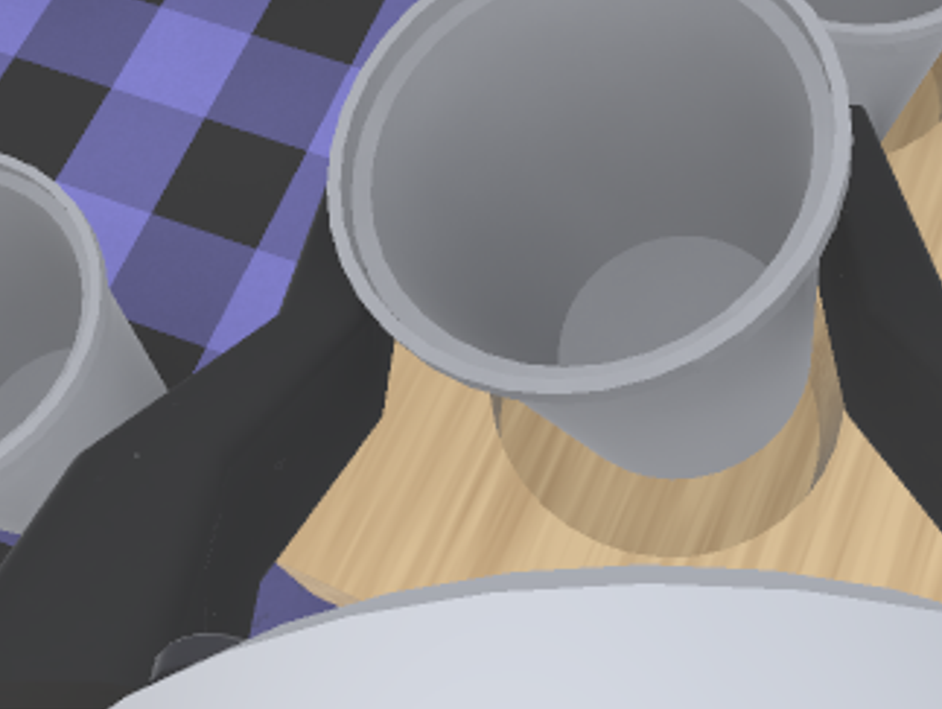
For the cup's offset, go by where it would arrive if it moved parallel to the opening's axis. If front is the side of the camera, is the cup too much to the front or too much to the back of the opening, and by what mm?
Too much to the front, 2.2 mm.
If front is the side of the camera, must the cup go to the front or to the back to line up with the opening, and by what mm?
To the back, 2.2 mm.
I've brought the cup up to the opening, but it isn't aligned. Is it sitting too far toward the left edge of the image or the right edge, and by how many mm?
The right edge, 0.7 mm
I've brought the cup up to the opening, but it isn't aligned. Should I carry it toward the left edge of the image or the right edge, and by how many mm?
The left edge, 0.7 mm
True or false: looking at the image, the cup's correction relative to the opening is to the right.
False
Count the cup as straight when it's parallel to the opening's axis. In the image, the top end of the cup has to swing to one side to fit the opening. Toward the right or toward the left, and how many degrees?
Toward the right, 13°
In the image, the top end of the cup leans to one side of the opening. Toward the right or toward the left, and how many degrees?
Toward the left, 13°
